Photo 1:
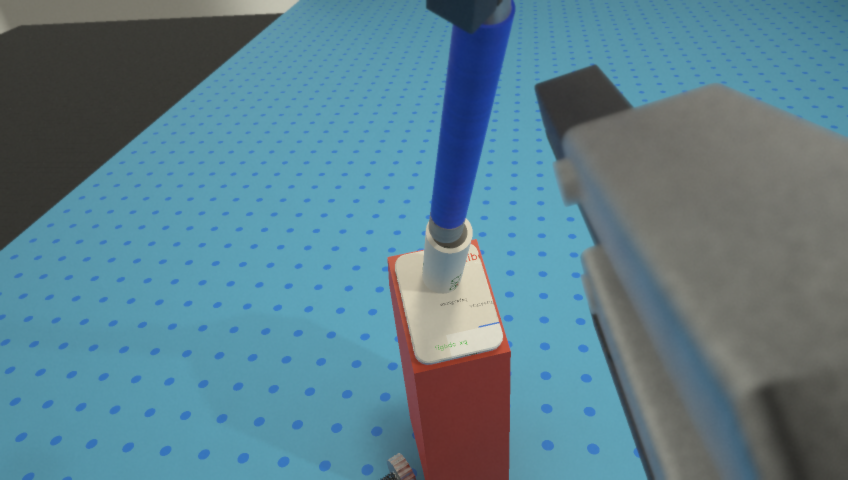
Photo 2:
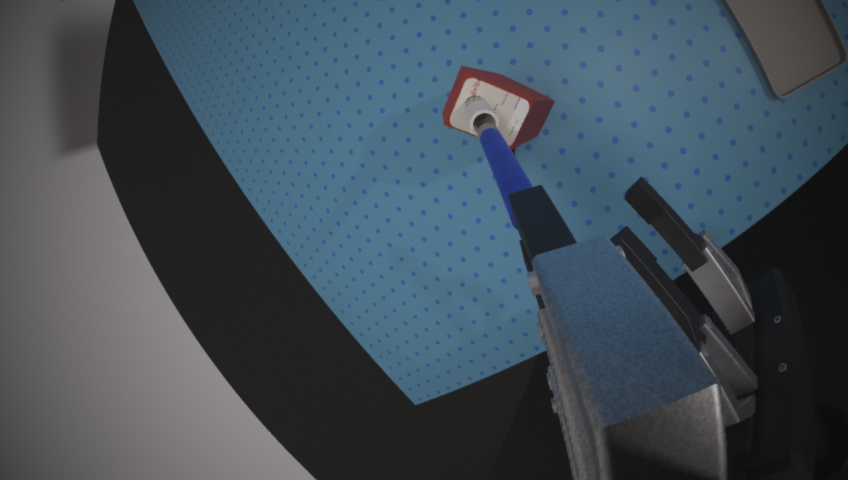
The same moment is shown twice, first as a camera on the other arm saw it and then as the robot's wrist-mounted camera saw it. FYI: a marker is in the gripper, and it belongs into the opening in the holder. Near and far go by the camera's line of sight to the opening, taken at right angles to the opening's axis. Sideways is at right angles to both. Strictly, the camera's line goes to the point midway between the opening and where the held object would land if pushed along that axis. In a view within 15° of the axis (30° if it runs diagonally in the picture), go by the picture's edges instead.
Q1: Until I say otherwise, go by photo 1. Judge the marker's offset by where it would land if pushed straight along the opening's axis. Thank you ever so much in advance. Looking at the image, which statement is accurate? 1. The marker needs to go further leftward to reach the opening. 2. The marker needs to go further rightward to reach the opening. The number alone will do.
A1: 2
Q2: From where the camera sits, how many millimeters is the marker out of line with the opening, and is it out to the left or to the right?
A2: 1.7 mm, to the left
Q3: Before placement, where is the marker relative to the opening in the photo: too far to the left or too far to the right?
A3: It's too far to the left.
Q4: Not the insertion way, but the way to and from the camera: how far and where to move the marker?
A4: 3.0 mm farther from the camera
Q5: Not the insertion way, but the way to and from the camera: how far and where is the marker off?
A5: 3.0 mm too close to the camera
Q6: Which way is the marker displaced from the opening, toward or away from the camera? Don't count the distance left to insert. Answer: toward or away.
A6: toward
